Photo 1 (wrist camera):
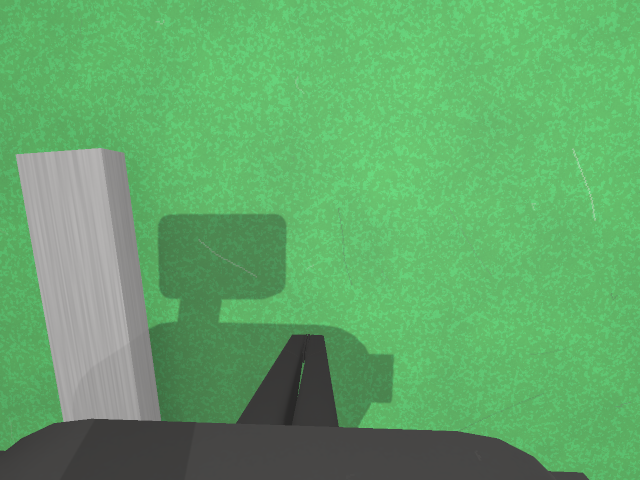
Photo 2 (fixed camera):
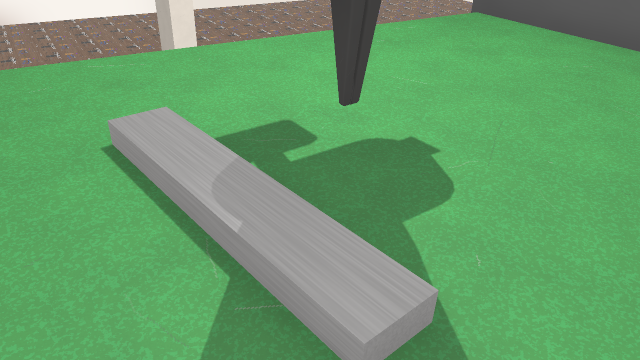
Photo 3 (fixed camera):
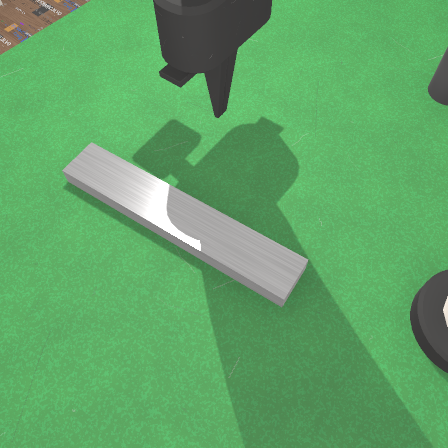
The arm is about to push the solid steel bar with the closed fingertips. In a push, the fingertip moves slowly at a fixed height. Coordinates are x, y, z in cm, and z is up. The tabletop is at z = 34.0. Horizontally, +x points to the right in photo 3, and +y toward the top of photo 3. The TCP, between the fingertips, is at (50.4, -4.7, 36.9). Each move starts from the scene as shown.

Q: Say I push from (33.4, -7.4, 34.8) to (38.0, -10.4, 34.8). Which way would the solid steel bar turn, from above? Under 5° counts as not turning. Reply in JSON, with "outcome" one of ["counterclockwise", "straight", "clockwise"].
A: {"outcome": "straight"}

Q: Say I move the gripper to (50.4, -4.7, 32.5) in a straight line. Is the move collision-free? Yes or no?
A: No

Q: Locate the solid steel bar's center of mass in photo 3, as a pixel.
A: (178, 217)

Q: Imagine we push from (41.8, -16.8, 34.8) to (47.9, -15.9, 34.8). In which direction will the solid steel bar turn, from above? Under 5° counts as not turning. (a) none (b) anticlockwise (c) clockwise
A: a

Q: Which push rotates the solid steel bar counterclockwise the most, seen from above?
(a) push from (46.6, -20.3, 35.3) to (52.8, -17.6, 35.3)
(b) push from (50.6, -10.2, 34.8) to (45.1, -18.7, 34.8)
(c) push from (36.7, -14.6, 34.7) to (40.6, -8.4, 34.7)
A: (a)

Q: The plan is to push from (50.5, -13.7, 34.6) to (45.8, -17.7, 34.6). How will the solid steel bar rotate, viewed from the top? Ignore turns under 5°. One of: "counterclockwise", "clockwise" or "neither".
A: clockwise

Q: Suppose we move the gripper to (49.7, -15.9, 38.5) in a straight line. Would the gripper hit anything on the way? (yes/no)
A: no

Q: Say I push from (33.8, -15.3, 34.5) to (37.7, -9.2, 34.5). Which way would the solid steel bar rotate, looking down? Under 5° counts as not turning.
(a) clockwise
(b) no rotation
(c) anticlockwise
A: a

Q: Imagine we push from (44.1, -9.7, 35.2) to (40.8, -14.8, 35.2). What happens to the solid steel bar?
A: It slides, and turns counterclockwise by about 20° (seen from above).

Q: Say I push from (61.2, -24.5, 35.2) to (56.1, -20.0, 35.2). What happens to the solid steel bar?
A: It slides along with almost no turn.

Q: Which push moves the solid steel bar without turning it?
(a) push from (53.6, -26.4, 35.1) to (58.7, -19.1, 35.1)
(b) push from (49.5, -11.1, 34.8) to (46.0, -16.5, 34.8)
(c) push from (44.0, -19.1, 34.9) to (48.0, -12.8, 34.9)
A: (b)

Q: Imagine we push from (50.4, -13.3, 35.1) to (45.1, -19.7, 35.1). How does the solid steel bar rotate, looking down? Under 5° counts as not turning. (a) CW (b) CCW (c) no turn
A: a

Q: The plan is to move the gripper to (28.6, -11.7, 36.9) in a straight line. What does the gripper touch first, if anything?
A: Nothing
